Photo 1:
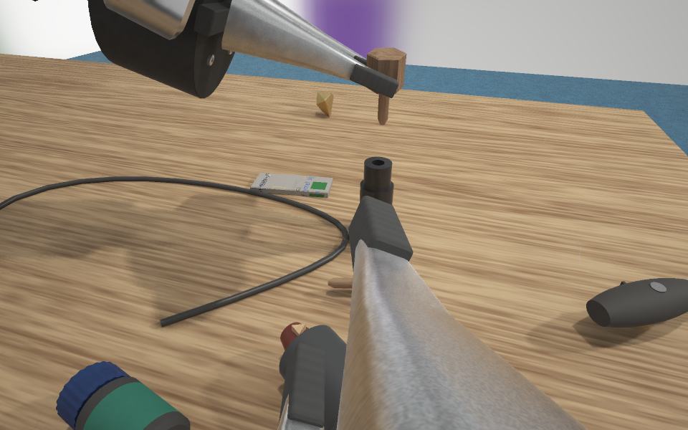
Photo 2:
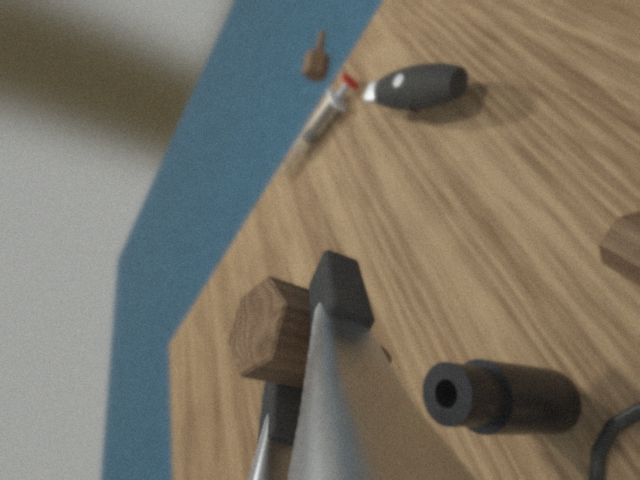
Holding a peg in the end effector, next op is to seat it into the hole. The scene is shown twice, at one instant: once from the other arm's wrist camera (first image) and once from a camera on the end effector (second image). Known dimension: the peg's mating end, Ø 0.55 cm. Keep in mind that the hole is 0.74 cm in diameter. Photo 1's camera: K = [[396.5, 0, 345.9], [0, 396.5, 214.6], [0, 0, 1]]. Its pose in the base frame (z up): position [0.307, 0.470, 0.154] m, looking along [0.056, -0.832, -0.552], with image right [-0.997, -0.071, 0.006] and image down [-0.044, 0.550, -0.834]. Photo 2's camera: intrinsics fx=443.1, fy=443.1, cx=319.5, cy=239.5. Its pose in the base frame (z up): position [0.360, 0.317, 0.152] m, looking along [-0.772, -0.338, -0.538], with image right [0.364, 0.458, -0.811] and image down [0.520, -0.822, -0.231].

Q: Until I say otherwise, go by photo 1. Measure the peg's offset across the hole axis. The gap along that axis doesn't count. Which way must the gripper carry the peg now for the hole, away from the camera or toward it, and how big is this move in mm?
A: Away from the camera, 8.4 mm.
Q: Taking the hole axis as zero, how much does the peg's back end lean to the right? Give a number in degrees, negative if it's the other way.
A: 0
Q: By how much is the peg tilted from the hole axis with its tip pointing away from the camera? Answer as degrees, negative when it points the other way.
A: +7
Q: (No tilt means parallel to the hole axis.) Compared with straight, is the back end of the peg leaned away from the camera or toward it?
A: Toward the camera
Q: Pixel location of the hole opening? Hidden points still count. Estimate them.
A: (378, 162)
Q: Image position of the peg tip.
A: (382, 123)
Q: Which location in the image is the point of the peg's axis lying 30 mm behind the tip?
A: (385, 67)
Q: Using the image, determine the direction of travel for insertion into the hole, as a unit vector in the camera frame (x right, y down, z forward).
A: [-0.01, 0.83, 0.55]
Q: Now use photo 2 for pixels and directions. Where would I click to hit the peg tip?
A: (387, 359)
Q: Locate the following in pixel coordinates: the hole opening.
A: (445, 393)
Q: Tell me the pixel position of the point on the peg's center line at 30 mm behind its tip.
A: (282, 332)
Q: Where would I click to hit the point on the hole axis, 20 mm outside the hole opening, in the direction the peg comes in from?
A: (391, 389)
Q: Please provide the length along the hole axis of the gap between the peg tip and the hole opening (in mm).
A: 26.7 mm
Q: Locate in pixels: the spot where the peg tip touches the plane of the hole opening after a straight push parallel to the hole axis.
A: (461, 368)
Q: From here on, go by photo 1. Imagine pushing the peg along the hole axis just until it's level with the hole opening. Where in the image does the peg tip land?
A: (379, 169)
